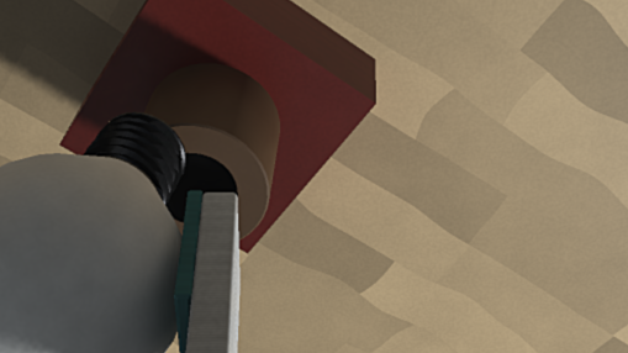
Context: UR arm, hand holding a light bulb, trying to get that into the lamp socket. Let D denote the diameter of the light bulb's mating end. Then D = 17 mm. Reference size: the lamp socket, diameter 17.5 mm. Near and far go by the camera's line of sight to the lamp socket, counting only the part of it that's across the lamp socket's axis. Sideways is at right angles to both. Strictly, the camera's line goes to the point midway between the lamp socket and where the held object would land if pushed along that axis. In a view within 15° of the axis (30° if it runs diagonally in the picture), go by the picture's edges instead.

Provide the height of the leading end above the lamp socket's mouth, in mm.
6.5

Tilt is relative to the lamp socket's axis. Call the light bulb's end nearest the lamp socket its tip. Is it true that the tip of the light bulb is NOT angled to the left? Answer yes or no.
yes

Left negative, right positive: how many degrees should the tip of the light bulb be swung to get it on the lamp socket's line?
-6.1°

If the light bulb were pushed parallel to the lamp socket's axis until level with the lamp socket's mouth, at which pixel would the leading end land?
[150, 132]

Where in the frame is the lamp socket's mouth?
[194, 190]

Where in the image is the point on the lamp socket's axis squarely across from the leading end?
[189, 208]

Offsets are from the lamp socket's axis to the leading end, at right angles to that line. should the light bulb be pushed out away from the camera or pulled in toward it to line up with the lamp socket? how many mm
pushed out away from the camera, 9.4 mm

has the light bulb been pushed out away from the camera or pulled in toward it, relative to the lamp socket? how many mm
pulled in toward the camera, 9.4 mm

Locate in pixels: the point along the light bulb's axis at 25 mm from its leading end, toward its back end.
[95, 226]

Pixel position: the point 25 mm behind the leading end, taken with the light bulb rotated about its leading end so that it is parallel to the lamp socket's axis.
[112, 228]

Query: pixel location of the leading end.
[143, 150]

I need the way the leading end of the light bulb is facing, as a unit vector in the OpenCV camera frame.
[0.17, -0.57, 0.80]
